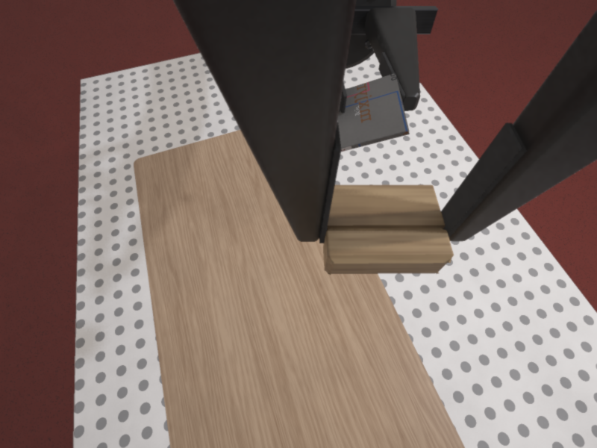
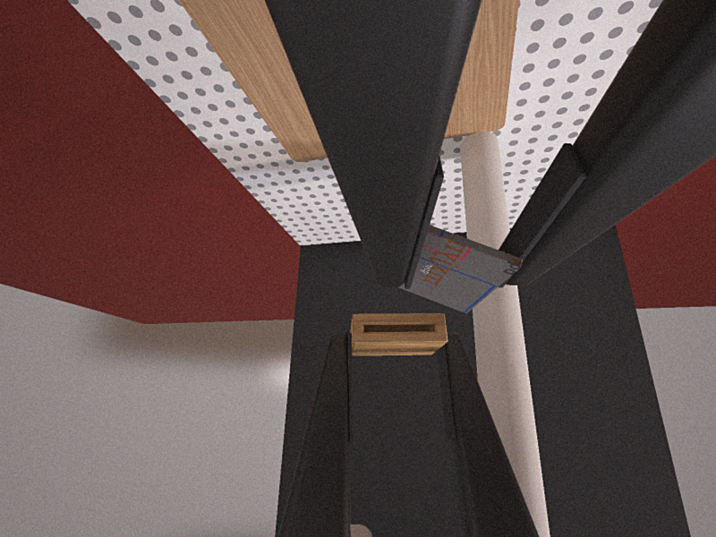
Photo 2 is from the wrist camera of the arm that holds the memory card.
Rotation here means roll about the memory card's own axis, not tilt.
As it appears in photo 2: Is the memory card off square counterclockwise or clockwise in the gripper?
Clockwise
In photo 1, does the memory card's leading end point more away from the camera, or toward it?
Toward
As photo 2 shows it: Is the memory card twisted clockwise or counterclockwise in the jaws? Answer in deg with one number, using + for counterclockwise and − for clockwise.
-22
